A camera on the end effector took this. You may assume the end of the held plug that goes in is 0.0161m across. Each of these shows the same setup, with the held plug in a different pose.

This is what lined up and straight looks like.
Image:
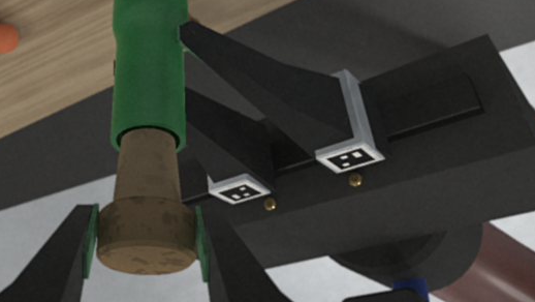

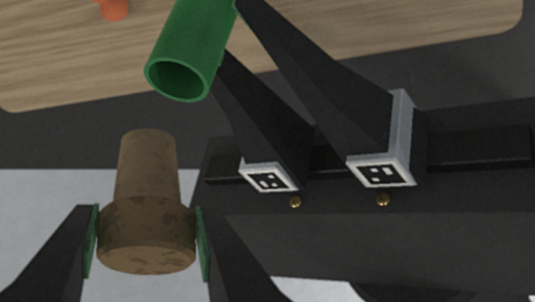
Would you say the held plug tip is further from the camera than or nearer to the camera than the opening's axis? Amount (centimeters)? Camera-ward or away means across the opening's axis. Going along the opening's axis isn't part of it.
0.22 cm nearer
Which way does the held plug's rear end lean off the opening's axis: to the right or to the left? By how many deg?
19° right
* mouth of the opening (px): (175, 80)

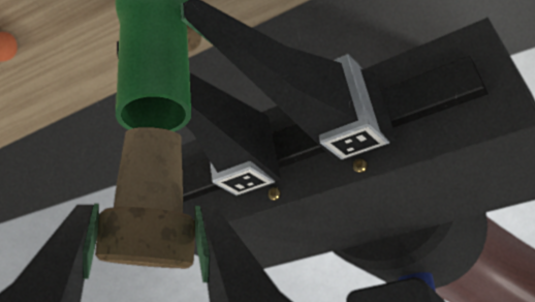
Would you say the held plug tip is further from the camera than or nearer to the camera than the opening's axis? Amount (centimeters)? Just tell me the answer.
0.01 cm further
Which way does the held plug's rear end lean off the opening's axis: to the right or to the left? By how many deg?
4° left
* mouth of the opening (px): (153, 115)

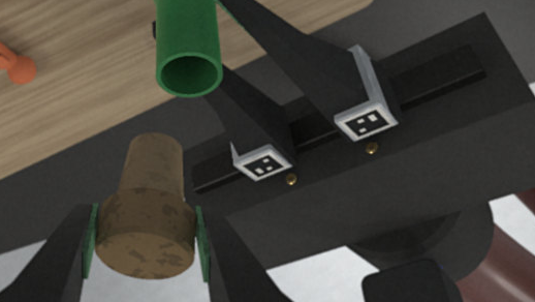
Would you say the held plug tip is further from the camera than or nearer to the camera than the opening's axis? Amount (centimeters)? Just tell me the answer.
0.10 cm further
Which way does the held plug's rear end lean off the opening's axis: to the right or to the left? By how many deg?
5° left
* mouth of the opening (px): (189, 75)

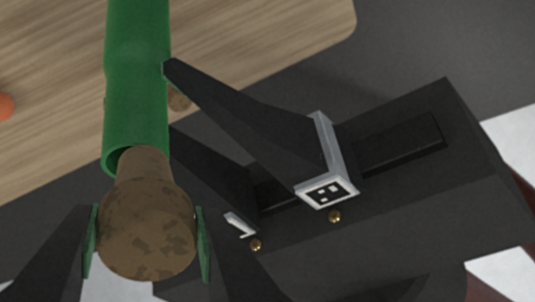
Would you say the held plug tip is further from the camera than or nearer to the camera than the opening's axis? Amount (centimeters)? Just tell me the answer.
0.52 cm nearer
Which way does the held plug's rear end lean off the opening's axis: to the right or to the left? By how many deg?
2° right
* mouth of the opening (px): (134, 163)

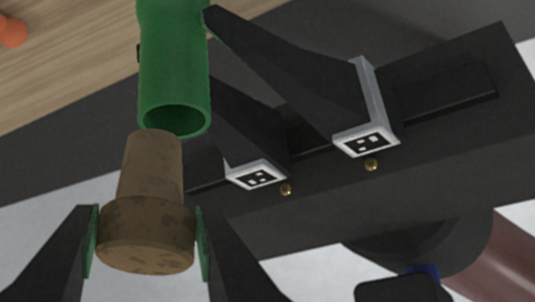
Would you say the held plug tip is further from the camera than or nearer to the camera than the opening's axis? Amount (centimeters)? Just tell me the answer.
0.03 cm nearer
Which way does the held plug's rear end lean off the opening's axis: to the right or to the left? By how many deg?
4° left
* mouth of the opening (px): (174, 121)

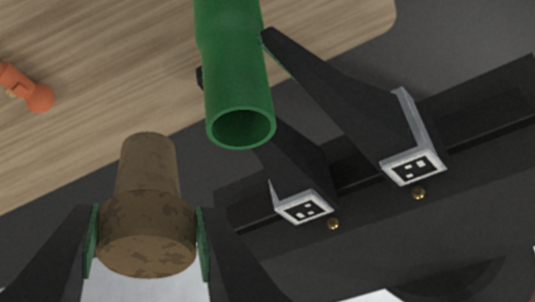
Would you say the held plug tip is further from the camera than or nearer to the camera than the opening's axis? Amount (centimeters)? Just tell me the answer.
0.79 cm nearer
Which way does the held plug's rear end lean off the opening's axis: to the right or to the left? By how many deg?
0°
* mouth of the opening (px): (241, 128)

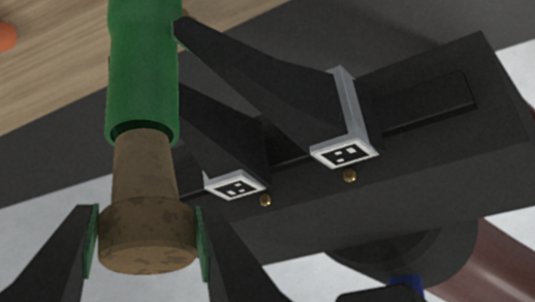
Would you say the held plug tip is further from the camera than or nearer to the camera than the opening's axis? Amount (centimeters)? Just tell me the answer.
0.00 cm
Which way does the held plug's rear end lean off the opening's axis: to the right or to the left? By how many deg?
4° right
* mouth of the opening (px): (141, 135)
